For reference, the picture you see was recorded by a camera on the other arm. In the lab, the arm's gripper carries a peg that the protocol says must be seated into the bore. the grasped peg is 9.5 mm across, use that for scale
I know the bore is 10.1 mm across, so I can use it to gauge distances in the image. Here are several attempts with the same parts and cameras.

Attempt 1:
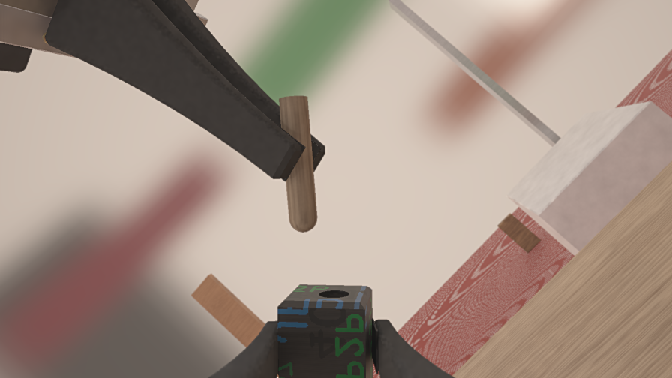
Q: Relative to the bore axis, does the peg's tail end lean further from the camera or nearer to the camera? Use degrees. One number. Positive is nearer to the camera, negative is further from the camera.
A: 0
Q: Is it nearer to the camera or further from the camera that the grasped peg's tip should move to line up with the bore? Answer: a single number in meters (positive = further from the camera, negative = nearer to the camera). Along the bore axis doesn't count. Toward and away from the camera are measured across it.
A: -0.0048
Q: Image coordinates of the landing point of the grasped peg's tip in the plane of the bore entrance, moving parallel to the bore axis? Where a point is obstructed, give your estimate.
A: [305, 291]

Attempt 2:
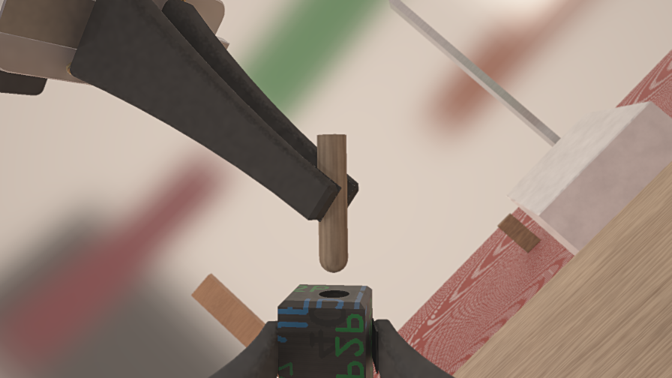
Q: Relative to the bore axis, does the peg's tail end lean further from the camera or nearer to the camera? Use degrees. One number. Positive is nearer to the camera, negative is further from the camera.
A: 0
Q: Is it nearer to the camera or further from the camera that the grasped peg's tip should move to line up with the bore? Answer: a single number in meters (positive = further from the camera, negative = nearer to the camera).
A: 0.0000
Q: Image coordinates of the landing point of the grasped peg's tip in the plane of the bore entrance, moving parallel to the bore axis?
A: [334, 293]

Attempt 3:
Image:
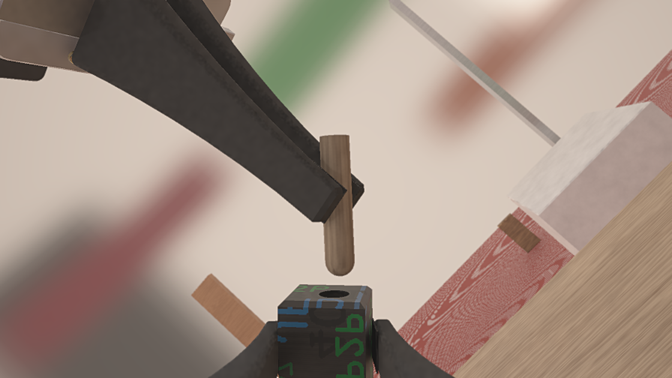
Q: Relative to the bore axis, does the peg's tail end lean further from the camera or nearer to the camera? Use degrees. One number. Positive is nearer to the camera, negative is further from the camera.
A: -2
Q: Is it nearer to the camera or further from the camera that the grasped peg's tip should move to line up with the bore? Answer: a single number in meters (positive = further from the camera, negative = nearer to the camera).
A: +0.0034
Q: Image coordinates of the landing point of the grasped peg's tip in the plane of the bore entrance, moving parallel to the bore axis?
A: [340, 296]

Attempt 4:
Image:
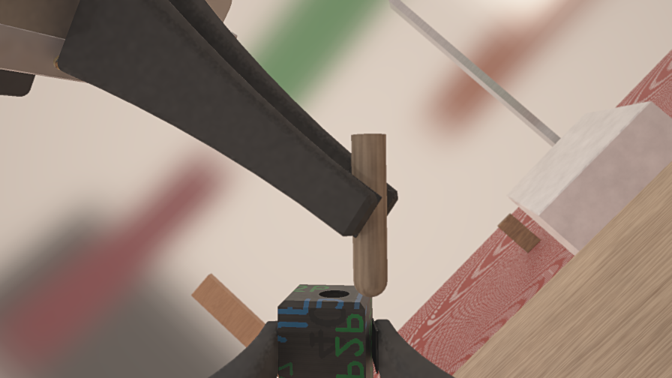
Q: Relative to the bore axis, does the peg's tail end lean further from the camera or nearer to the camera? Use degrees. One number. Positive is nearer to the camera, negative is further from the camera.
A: 0
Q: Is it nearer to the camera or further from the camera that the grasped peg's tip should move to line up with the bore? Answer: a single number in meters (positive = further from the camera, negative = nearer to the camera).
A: +0.0247
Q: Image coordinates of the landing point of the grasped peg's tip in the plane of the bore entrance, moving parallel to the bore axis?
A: [370, 315]

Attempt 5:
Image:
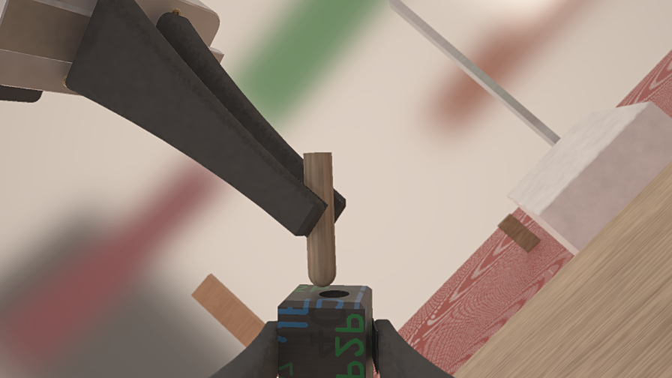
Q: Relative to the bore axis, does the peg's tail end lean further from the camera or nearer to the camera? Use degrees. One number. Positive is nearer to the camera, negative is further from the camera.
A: -1
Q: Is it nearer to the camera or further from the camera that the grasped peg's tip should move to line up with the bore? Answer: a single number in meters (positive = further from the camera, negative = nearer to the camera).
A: -0.0037
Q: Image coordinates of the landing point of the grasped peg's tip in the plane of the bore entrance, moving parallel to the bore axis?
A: [322, 291]

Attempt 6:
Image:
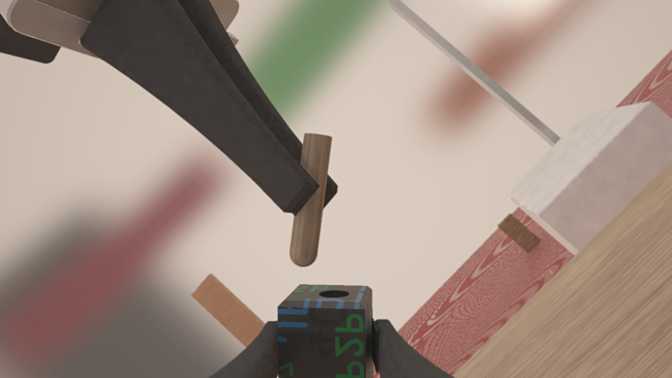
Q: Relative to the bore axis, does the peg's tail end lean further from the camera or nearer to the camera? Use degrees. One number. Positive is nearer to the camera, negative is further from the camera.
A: -2
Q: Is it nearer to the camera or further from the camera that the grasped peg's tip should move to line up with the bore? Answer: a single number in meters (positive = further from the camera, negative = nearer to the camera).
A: -0.0061
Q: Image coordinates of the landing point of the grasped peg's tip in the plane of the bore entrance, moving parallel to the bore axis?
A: [302, 290]

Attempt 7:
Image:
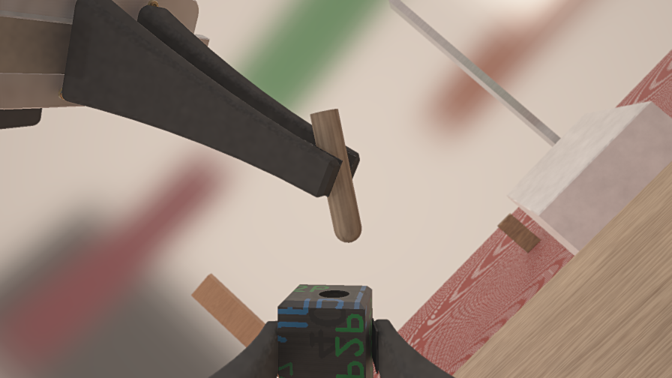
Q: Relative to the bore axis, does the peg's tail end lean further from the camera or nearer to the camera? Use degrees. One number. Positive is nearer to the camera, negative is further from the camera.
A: +3
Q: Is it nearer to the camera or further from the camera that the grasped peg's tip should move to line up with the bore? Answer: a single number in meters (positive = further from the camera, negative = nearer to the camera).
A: -0.0066
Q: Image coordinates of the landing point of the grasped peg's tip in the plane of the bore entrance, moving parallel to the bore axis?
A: [351, 288]

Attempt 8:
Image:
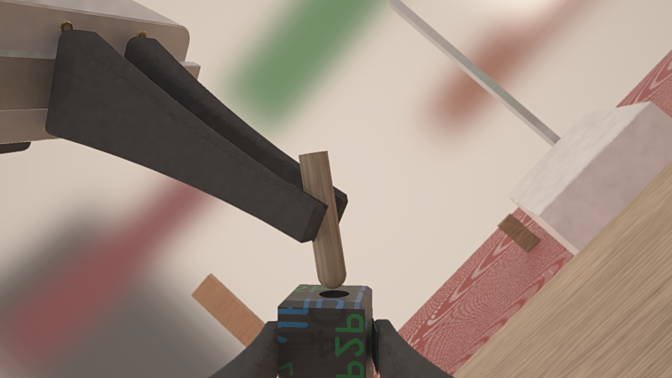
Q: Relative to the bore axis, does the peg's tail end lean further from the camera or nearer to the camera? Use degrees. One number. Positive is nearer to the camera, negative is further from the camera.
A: 0
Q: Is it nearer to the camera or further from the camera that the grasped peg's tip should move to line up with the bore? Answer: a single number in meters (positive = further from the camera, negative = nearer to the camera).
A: 0.0000
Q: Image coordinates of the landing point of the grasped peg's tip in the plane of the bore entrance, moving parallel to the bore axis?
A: [334, 293]
